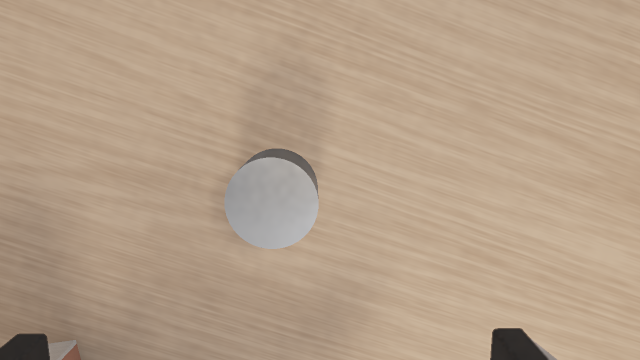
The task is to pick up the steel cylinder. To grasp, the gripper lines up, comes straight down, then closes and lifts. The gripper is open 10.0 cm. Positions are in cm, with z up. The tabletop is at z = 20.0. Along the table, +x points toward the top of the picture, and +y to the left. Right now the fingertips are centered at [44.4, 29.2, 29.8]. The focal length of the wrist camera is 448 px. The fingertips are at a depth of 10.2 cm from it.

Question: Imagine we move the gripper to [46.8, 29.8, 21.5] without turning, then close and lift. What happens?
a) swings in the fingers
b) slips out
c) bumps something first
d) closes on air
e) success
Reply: e

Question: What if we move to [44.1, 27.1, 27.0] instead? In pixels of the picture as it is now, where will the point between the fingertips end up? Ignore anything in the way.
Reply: [351, 312]

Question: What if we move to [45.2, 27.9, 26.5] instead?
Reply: [323, 270]

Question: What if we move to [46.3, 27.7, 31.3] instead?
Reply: [343, 314]

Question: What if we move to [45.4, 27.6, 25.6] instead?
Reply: [333, 253]
